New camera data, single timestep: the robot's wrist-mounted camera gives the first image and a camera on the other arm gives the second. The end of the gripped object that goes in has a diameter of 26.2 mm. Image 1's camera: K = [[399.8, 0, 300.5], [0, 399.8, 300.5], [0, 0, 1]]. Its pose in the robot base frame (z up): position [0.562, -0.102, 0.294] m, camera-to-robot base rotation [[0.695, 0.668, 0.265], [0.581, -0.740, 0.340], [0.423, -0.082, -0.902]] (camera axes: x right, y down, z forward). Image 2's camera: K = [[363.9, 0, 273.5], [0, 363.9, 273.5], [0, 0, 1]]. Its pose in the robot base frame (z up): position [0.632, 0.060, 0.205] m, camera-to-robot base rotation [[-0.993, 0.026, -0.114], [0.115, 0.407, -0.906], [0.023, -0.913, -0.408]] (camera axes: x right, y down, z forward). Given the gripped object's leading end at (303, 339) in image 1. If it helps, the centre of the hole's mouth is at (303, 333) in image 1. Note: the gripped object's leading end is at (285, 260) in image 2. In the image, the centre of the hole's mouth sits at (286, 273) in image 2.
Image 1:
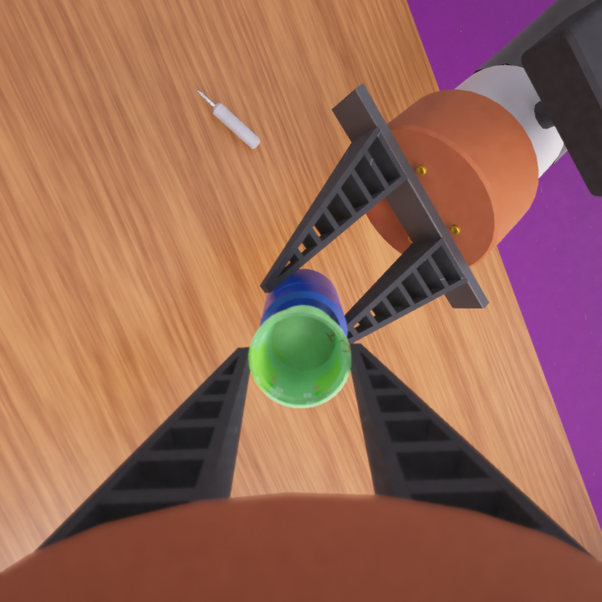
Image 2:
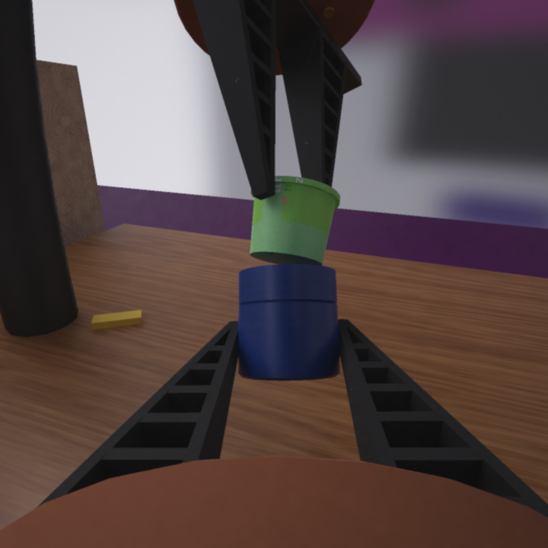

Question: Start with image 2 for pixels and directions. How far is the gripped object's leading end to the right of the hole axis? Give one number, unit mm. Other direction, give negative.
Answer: -0.3
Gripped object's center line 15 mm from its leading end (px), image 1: (301, 350)
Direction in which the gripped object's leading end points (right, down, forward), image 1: [0.06, -0.17, 0.98]
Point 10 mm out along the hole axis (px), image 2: (286, 246)
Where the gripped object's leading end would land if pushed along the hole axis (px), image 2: (286, 273)
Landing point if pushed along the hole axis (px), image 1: (303, 333)
